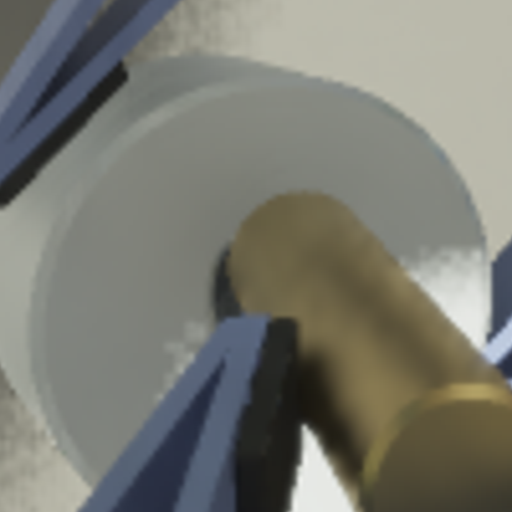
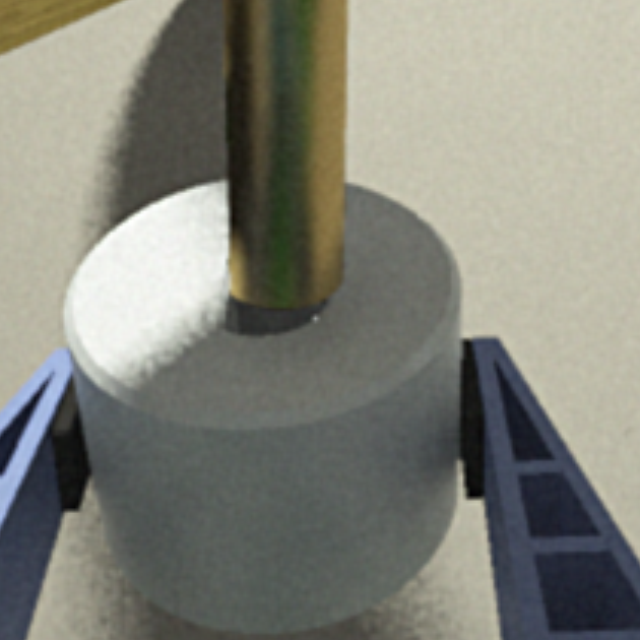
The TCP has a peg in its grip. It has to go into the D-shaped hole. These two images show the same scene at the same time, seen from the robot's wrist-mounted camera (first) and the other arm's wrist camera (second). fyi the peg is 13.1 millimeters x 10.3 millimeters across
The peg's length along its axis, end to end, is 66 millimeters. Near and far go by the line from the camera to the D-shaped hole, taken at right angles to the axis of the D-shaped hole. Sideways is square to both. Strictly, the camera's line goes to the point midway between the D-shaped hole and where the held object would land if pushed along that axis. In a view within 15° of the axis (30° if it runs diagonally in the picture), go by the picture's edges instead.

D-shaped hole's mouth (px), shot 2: (265, 290)
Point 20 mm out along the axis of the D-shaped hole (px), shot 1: (351, 330)
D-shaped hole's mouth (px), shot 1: (288, 292)
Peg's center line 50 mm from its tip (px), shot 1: (411, 415)
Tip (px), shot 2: (283, 281)
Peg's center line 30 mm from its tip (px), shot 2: (282, 18)
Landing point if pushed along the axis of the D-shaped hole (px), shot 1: (289, 254)
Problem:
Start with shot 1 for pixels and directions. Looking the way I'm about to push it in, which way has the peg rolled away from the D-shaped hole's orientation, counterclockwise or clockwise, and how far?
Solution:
Clockwise, 21°.
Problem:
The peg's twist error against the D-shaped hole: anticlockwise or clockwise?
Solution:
The twist error is clockwise.
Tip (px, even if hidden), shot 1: (298, 259)
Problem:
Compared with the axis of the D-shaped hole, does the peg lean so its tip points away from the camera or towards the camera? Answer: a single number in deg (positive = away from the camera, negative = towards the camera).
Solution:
4
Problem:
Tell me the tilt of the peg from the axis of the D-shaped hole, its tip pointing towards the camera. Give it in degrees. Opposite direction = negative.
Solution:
-4
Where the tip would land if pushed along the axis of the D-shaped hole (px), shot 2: (285, 305)
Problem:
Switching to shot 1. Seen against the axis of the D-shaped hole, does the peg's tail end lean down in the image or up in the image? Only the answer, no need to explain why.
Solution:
Down
